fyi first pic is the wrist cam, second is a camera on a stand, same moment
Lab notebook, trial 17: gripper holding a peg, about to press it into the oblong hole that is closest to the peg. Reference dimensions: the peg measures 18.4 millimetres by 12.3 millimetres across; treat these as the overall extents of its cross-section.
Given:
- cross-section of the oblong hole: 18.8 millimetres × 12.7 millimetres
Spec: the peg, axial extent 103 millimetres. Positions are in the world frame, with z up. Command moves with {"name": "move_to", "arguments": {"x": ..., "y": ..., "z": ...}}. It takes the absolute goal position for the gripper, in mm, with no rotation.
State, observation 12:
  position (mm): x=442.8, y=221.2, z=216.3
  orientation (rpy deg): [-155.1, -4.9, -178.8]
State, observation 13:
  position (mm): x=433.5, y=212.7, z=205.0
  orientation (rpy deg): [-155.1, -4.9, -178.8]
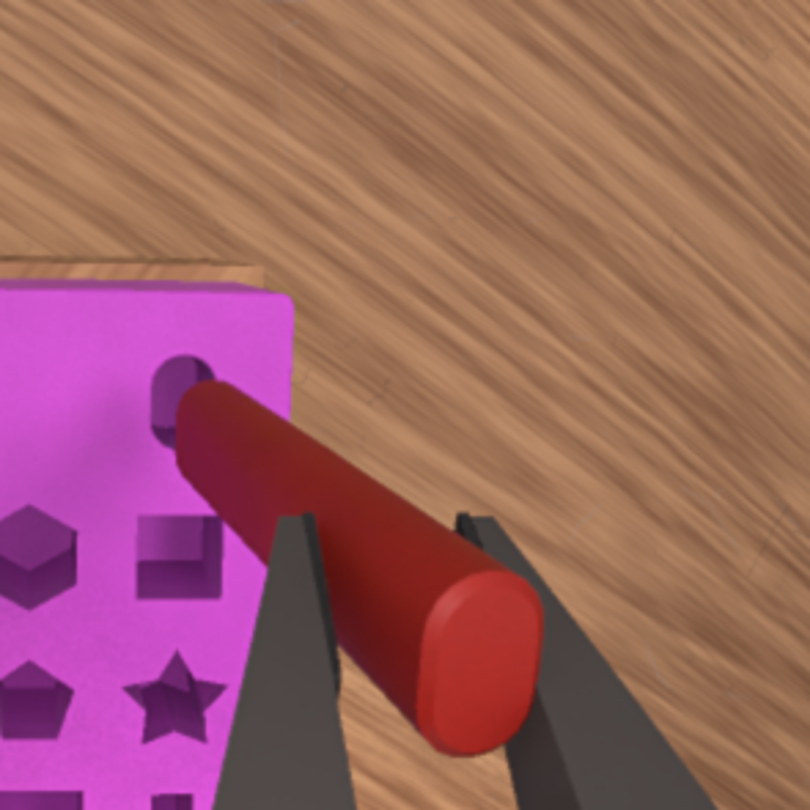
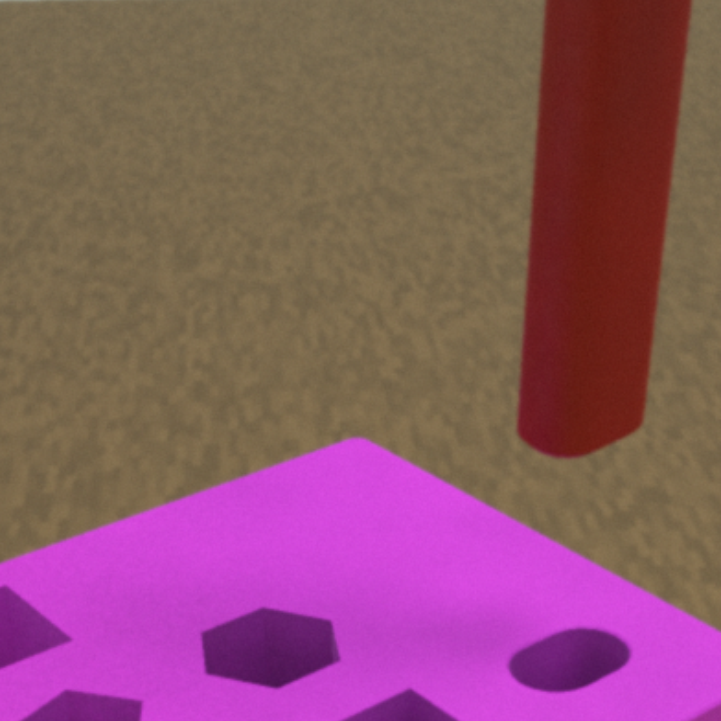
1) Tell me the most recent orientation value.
[-155.1, -4.9, -178.8]

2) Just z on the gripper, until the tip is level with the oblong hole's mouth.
{"name": "move_to", "arguments": {"x": 433.5, "y": 212.7, "z": 169.4}}

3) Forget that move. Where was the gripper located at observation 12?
x=442.8, y=221.2, z=216.3

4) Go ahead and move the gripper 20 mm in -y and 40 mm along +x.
{"name": "move_to", "arguments": {"x": 473.5, "y": 192.7, "z": 205.0}}
